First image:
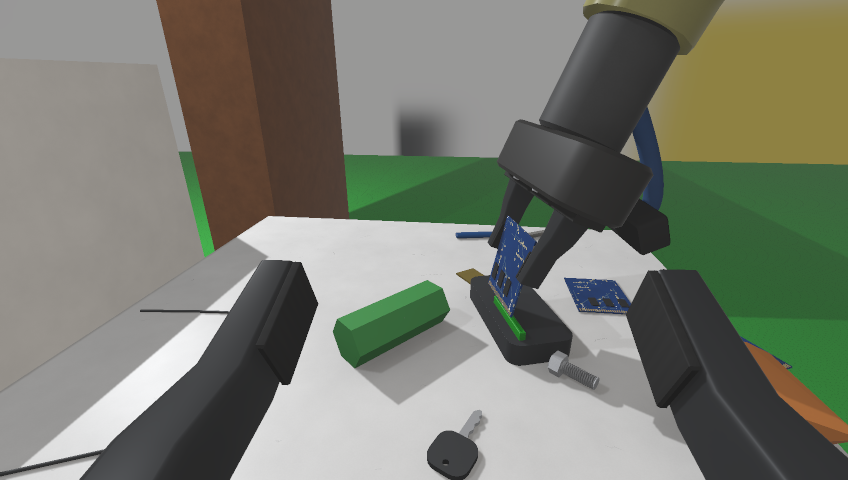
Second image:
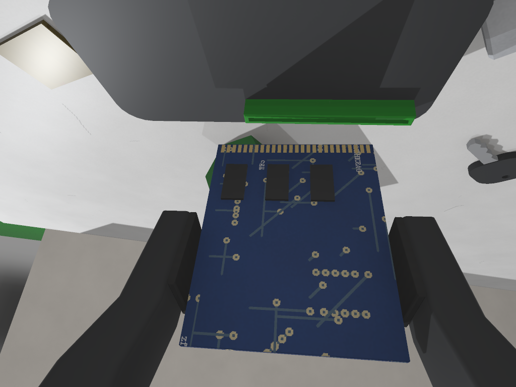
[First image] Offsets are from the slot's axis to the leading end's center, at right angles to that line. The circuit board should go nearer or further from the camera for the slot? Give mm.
Nearer, 8 mm.

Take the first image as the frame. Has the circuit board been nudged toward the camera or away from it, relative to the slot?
Away from it

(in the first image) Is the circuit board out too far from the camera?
Yes

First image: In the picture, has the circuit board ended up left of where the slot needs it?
Yes

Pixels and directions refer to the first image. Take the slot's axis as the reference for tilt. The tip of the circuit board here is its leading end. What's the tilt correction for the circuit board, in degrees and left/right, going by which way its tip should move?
10.8° right

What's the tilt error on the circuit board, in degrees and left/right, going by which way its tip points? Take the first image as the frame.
10.8° left

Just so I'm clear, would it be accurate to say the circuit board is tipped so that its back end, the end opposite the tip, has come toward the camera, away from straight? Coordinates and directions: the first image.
No

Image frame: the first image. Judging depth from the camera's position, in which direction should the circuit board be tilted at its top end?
Toward the camera's position
